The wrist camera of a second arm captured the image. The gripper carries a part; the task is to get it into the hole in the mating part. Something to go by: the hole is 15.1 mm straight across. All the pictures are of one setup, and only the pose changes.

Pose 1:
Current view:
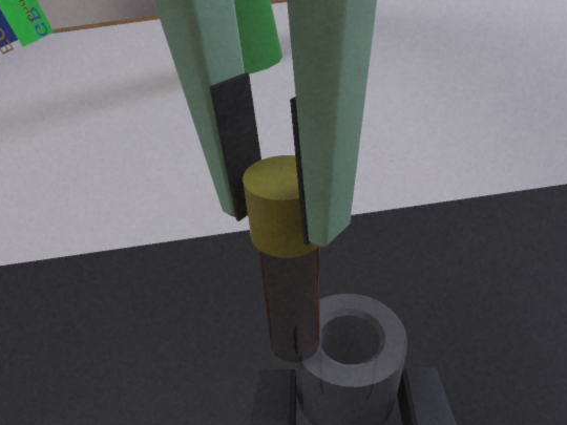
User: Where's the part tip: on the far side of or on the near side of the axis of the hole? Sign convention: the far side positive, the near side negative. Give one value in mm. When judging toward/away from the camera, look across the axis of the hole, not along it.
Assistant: -3
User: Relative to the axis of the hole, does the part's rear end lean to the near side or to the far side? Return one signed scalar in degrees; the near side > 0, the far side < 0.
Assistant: 0
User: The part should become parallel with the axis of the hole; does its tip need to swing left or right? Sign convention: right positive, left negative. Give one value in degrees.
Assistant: 0
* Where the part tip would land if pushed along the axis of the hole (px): (295, 343)

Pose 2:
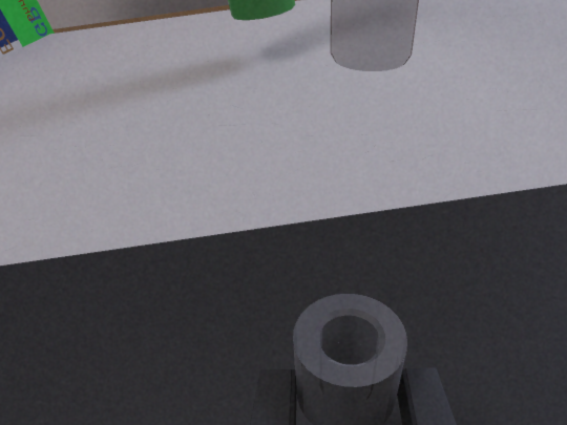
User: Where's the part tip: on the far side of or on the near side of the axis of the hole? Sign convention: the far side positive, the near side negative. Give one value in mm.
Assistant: 0
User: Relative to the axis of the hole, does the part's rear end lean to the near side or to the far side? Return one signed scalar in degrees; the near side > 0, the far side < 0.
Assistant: 0
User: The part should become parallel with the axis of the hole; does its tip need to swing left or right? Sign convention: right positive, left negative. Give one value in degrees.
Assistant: 0
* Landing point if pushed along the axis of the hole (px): (349, 335)

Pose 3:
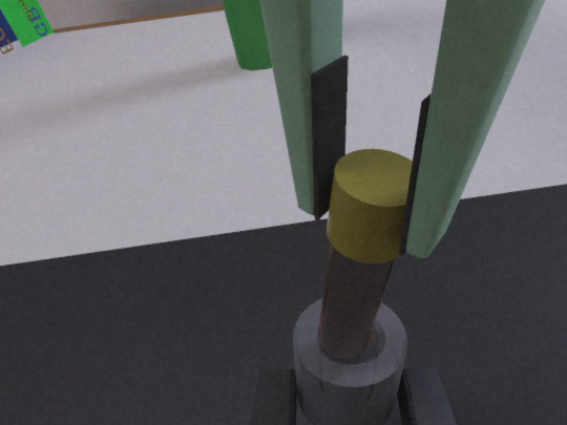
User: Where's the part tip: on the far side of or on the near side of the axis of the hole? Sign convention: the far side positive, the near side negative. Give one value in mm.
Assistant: -5
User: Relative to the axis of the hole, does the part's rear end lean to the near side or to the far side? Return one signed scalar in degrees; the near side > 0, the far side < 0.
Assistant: 5
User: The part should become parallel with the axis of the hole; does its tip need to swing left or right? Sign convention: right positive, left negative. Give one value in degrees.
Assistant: 5
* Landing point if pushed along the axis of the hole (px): (341, 350)

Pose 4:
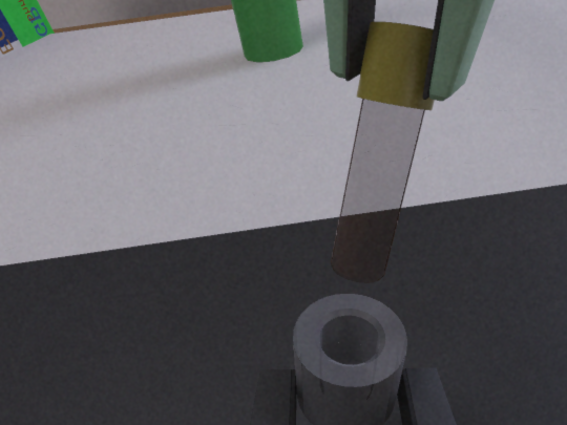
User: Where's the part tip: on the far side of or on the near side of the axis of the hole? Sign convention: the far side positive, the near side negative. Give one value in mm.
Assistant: 1
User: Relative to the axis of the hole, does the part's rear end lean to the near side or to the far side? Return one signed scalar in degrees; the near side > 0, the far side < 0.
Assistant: -20
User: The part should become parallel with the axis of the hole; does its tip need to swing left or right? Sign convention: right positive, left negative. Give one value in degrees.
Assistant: 7
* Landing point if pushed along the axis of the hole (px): (352, 333)

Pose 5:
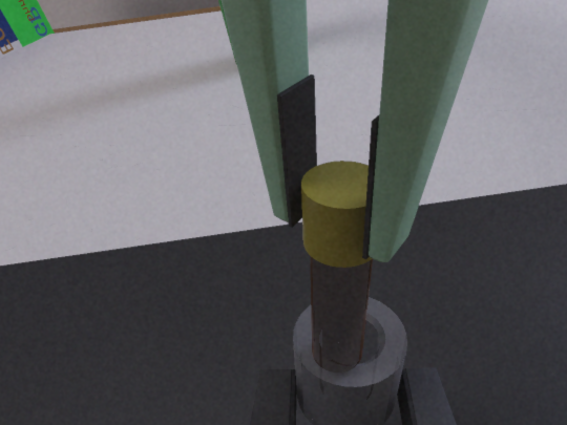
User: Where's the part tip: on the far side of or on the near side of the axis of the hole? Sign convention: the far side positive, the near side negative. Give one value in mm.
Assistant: -6
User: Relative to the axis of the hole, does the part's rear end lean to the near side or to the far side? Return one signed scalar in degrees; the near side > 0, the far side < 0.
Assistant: 0
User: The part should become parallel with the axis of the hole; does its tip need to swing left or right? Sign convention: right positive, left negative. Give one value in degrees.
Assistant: 0
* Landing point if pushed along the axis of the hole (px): (337, 354)

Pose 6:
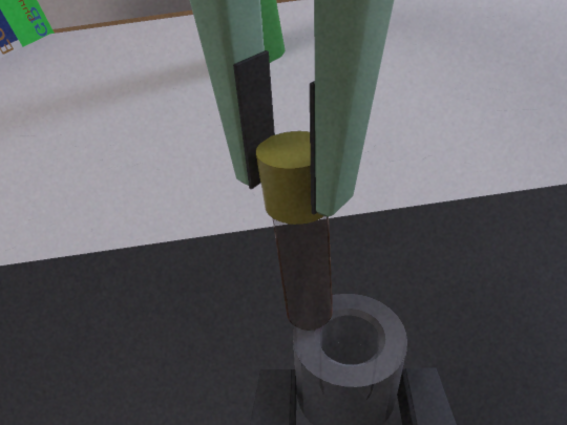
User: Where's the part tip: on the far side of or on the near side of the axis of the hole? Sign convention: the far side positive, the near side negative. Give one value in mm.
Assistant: 6
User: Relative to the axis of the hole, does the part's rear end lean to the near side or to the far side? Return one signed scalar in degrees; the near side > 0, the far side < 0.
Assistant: 0
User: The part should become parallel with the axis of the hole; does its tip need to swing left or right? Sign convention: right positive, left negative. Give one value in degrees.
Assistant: -3
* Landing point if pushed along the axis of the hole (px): (309, 314)

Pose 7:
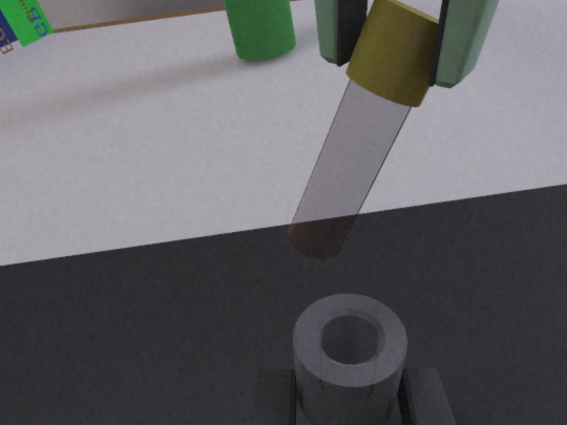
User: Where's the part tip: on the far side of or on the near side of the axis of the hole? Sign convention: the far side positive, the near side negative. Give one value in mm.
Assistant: 5
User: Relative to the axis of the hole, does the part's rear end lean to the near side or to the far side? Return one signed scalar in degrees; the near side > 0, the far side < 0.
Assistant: -7
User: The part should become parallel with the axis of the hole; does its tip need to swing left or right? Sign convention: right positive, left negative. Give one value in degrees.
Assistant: 21
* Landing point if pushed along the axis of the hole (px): (313, 319)
